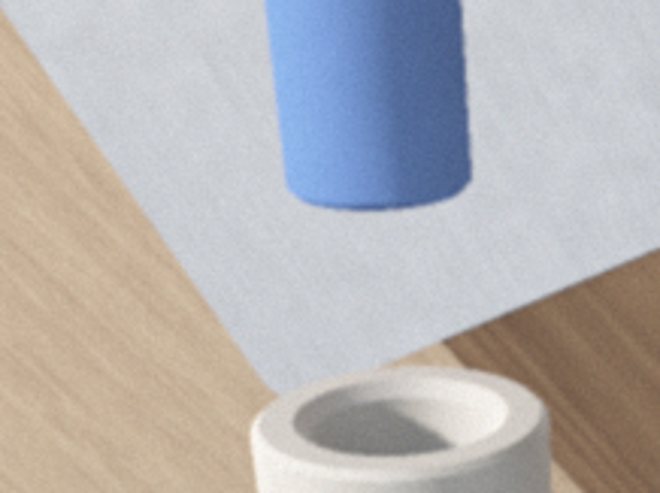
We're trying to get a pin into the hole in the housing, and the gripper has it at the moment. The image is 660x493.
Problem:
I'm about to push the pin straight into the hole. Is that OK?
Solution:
Yes. It's lined up and straight, so slide it straight in.

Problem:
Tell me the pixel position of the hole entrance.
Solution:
[400, 414]

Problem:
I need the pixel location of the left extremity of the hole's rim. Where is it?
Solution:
[309, 420]

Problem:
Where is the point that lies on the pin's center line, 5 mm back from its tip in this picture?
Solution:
[371, 82]

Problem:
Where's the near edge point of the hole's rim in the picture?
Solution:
[403, 449]

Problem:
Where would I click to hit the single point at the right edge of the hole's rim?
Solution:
[490, 409]

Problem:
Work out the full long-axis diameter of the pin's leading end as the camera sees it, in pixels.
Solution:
168 px

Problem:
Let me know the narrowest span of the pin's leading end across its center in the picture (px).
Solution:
42 px

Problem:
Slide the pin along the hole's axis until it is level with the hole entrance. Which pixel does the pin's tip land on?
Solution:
[400, 414]

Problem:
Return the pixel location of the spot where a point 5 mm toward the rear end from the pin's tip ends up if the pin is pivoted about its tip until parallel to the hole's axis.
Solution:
[371, 82]
